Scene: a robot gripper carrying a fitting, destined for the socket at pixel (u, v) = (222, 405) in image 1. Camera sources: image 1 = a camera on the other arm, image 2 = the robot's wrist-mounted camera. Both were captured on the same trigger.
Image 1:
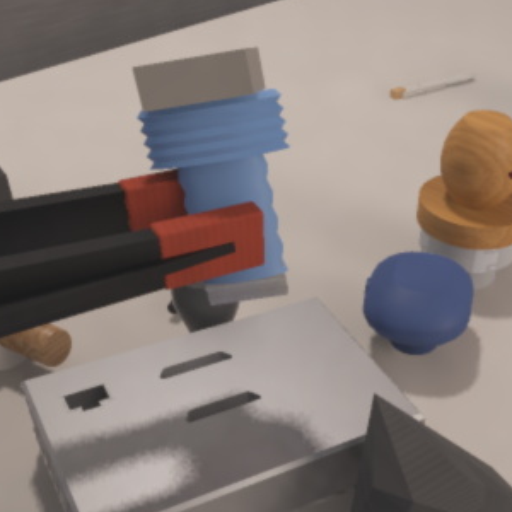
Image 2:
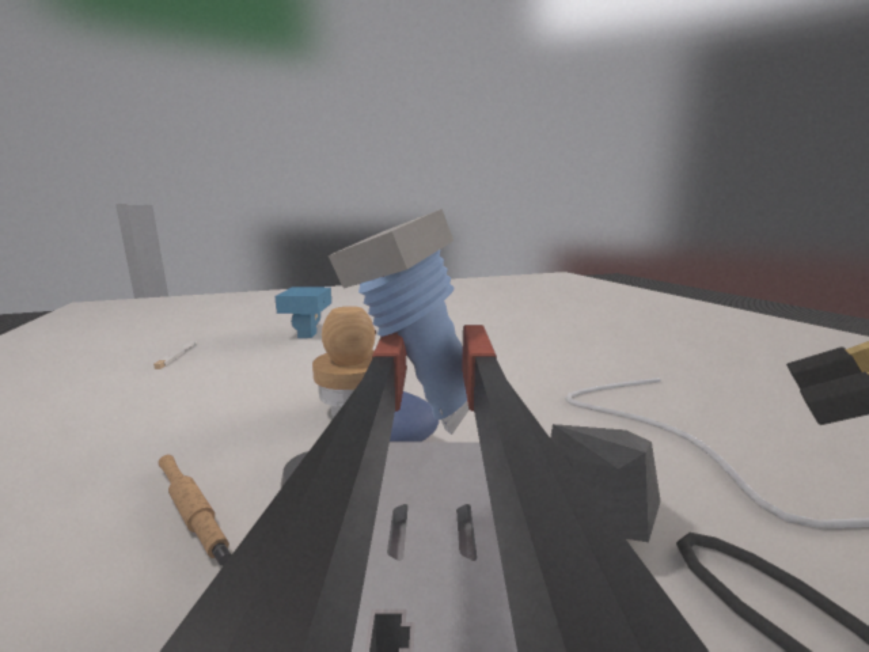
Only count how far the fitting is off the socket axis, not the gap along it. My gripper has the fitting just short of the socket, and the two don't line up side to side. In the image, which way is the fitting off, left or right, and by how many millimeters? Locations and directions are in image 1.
Right, 10 mm

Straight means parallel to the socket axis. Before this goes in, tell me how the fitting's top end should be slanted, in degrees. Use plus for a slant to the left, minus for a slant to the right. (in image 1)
-9°

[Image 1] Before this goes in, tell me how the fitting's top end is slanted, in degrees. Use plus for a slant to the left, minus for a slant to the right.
+9°

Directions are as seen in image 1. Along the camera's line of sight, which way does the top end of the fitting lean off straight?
Away from the camera

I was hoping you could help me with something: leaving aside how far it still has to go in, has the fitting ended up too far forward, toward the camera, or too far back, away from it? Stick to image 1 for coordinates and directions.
back

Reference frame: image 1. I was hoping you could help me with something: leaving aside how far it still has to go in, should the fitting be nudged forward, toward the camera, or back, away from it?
forward

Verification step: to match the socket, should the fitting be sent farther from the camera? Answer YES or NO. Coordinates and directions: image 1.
NO
